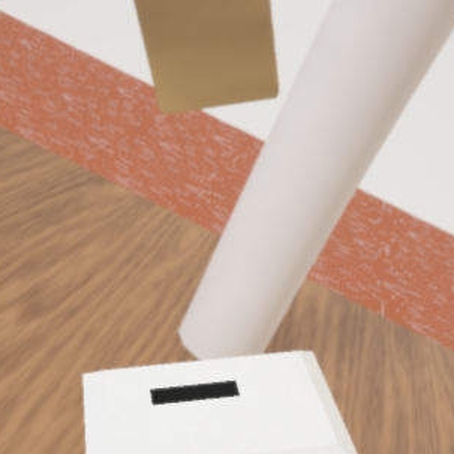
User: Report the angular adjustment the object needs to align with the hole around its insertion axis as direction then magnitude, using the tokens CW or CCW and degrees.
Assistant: CCW 13
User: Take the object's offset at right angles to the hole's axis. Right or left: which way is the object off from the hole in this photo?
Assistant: It's off to the right.
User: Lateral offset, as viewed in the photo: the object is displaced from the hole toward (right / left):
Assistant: Right
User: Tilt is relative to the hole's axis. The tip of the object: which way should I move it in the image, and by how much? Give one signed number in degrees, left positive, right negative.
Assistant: 11°
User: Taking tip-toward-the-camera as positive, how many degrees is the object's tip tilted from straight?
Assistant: -3 degrees
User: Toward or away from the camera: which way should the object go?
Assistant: Away from the camera
